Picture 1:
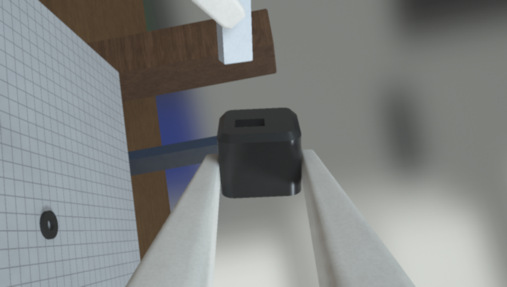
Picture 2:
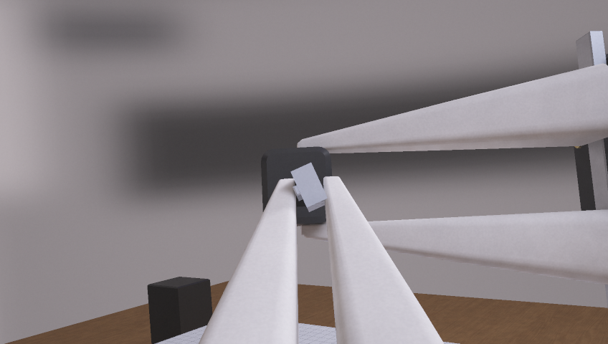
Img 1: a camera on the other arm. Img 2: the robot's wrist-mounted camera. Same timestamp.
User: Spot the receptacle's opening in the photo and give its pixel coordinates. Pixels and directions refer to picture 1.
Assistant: [249, 122]

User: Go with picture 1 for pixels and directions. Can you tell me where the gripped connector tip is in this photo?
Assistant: [235, 60]

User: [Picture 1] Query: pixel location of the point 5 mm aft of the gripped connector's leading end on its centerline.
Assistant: [234, 44]

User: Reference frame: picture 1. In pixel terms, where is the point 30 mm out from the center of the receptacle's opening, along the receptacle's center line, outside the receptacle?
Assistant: [244, 31]

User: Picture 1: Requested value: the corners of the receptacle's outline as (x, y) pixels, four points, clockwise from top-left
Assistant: [235, 119], [264, 118], [264, 125], [234, 127]

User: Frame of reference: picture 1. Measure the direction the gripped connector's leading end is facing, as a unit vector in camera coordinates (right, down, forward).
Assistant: [0.03, 0.91, 0.42]

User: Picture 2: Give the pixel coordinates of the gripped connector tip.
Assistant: [311, 195]

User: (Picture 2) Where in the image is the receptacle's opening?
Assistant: [302, 192]

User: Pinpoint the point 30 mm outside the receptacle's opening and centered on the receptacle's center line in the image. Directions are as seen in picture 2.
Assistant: [301, 182]

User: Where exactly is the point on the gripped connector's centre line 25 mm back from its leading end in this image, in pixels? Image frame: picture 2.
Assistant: [309, 185]

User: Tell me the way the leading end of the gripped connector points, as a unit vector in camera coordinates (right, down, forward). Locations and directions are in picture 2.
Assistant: [0.03, 0.15, 0.99]

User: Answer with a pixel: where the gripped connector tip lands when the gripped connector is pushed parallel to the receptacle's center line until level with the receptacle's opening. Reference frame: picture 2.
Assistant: [311, 201]

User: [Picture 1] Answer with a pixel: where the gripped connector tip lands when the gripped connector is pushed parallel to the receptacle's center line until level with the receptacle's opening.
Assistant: [239, 126]

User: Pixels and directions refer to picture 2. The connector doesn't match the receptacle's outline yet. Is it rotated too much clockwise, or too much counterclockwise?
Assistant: It's rotated too much counterclockwise.

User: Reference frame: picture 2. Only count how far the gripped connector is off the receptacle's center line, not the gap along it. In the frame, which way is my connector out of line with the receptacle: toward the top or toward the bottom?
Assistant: bottom

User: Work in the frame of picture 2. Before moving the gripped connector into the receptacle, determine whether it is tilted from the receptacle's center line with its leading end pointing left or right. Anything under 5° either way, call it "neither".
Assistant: neither

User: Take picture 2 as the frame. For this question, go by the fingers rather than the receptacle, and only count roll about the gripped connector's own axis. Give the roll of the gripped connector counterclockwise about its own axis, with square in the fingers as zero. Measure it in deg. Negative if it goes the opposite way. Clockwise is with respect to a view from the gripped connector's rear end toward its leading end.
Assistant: +21

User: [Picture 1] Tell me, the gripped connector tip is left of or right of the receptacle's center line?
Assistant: Left

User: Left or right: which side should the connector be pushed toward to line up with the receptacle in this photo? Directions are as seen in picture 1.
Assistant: right
